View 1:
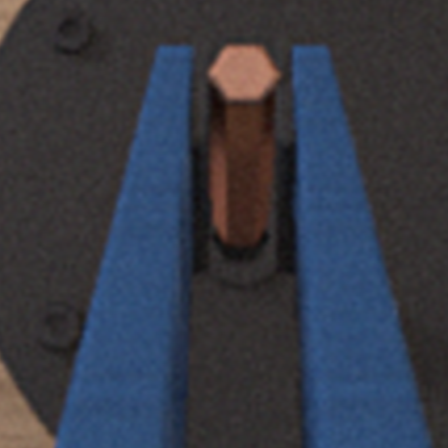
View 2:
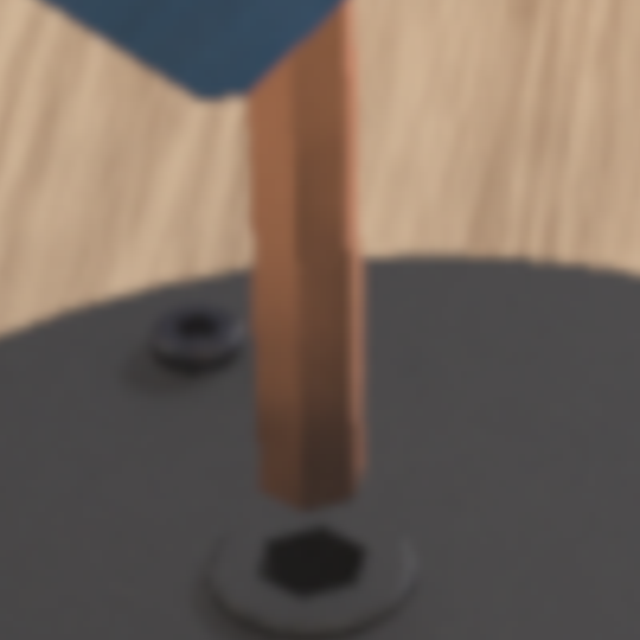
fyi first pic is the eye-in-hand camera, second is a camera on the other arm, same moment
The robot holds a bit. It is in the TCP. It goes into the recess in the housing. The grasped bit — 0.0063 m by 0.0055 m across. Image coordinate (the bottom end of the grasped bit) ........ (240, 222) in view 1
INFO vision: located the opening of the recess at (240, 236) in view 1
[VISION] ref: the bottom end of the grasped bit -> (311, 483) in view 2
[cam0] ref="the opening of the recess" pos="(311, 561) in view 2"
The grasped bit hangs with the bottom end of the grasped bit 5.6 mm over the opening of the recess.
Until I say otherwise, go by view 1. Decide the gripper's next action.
It's lined up and straight, so guide it straight in.
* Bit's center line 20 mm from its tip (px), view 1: (242, 167)
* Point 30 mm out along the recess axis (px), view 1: (241, 155)
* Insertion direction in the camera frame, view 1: [0.00, 0.39, 0.92]
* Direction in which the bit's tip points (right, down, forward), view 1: [-0.01, 0.40, 0.92]
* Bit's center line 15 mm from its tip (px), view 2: (306, 268)
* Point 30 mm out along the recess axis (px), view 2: (300, 126)
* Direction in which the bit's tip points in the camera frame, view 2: [-0.02, 0.85, 0.53]
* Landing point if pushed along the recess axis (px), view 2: (313, 562)
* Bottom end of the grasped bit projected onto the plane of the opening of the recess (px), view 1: (240, 235)
